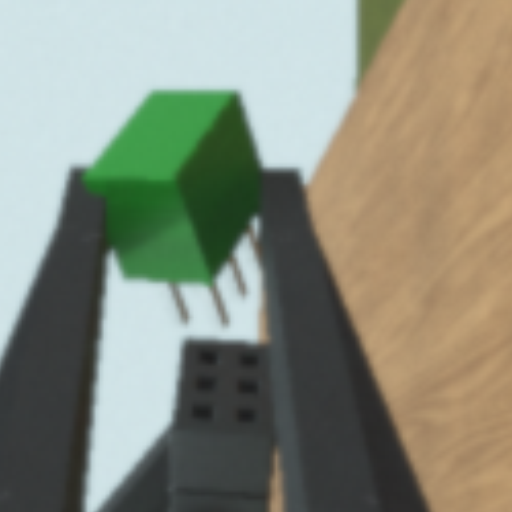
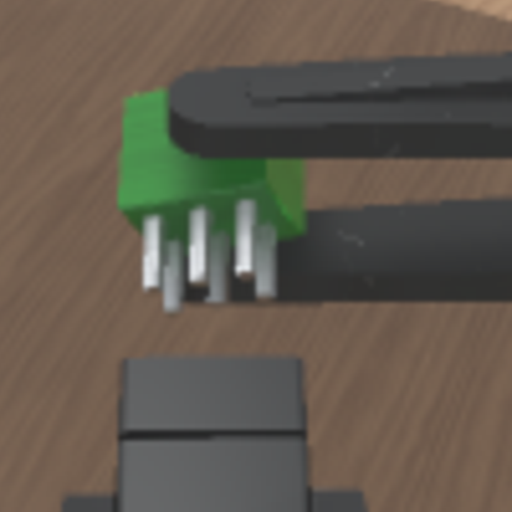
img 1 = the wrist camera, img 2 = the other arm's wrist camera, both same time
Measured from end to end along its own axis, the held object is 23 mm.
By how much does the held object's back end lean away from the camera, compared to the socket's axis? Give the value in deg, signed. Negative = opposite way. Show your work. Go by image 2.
Tip at (208, 294)
10 mm back along its center line: (211, 209)
If it were straight, that would be at (208, 228)
The difference has a component of 22.2 px nearer to the camera
At about 7.16 px/mm, that's 22.2 / 7.16 = 3.1 mm
Its back end leans asin(3.1 / 10) = 18° that way, so its tip points further from the camera
Final answer: -18
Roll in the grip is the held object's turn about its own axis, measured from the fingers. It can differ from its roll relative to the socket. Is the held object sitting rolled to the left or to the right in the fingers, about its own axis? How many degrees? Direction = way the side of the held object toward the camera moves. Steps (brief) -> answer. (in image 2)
Across its tip, its midline runs from (155, 303) to (262, 285)
Square in the fingers, that would run from (151, 291) to (266, 297)
So it's rolled about 26° to the left
Final answer: Left, 26 deg
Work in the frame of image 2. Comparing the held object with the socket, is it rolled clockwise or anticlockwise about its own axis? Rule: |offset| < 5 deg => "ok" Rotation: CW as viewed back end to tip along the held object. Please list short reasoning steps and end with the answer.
Across its tip, its midline runs from (155, 303) to (262, 285)
Matched to the socket, that would run from (151, 293) to (266, 295)
So it's rolled about 21° clockwise
Final answer: Clockwise
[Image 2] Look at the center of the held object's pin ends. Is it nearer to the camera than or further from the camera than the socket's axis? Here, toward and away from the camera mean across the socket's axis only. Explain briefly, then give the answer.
Image 2: tip at (208, 294), socket at (212, 400)
Image 1: tip at (219, 294), socket at (228, 384)
Let g be the gap along the axis, d the offset away from image 2's camera, and s the offset to the right in image 2
s ≈ -0.2 mm
In image 2 it looks 10.7 mm out along the axis: 0.74 g - 0.68 d = 10.7
In image 1 it looks -1.6 mm across the axis (right is positive): 1.0 d - 0.01 s = -1.6
Solving: g = 13.0 mm, d = -1.6 mm
Final answer: Nearer
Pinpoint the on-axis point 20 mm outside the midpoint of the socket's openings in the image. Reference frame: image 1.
(236, 247)
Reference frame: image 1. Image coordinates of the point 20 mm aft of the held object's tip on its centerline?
(168, 151)
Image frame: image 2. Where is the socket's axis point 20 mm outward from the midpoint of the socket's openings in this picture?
(210, 259)
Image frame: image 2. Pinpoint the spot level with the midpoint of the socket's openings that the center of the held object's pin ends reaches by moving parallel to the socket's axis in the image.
(209, 389)
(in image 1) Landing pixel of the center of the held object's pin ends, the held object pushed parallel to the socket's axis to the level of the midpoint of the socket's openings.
(215, 382)
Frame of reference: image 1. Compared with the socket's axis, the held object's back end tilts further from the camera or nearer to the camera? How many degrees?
Nearer, 2 deg
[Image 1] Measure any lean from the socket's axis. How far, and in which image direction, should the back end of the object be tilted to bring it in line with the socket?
18° to the right
